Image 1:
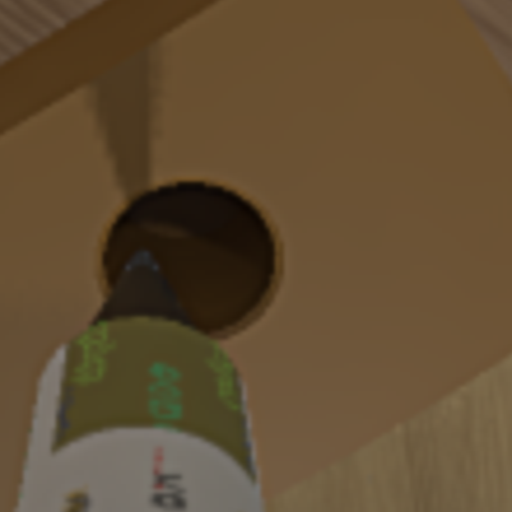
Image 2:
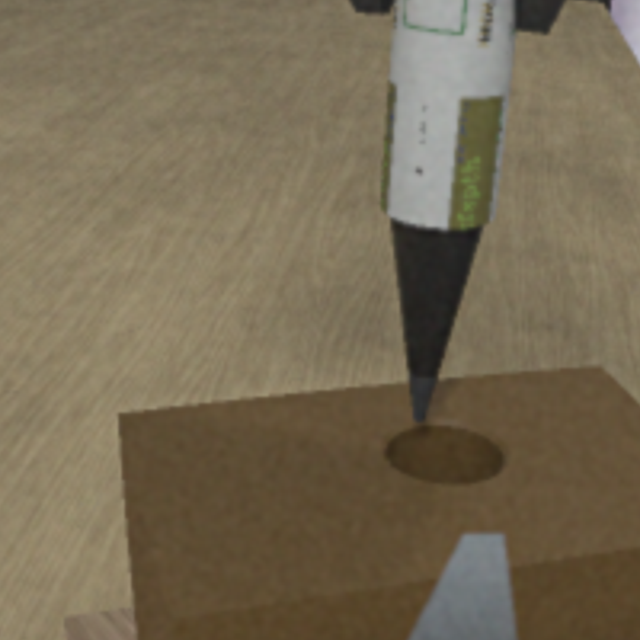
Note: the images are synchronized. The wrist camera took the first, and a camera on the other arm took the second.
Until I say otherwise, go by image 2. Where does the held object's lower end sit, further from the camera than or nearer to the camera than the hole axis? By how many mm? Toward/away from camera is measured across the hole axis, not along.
further, 3.2 mm
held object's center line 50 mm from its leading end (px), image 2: (443, 146)
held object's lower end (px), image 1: (142, 257)
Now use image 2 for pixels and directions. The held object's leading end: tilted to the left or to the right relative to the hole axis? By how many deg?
0 deg
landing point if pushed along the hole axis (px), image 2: (417, 437)
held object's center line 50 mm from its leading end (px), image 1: (140, 463)
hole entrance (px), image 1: (189, 263)
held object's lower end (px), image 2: (418, 420)
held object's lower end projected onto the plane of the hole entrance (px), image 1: (142, 246)
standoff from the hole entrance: 3.6 mm
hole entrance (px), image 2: (445, 449)
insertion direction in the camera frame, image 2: [-0.08, 0.80, 0.59]
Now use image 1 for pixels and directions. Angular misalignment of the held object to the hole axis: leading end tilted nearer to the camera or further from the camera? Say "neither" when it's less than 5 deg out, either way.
neither
